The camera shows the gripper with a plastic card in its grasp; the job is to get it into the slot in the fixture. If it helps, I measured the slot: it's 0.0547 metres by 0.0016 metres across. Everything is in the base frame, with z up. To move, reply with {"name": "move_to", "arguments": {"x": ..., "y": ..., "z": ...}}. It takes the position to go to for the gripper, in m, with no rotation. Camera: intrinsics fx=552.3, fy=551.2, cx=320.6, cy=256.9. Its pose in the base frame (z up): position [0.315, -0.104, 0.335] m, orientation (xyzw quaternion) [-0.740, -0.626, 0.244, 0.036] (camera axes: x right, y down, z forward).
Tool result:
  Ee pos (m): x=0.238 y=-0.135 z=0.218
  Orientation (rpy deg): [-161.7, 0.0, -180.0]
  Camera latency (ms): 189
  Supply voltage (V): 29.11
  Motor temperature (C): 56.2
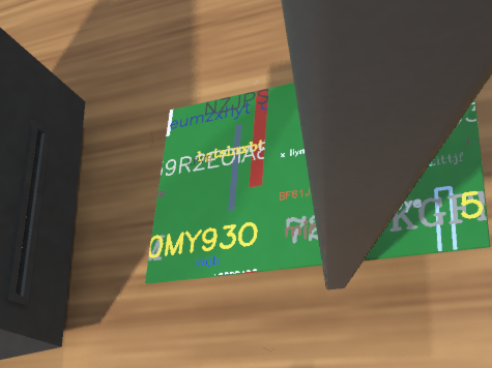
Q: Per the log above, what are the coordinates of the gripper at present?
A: x=0.238 y=-0.135 z=0.218
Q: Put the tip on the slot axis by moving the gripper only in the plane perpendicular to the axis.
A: {"name": "move_to", "arguments": {"x": 0.233, "y": -0.135, "z": 0.221}}
